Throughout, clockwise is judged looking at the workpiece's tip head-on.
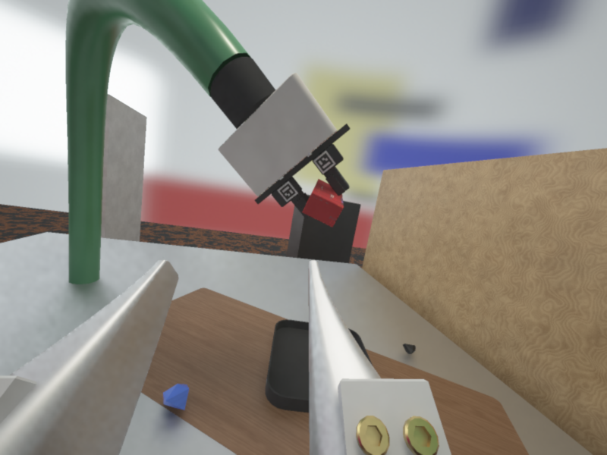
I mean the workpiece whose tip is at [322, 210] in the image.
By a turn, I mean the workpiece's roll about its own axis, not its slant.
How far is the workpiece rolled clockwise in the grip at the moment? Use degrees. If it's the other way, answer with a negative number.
-26

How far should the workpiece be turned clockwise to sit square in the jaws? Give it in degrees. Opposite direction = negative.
26
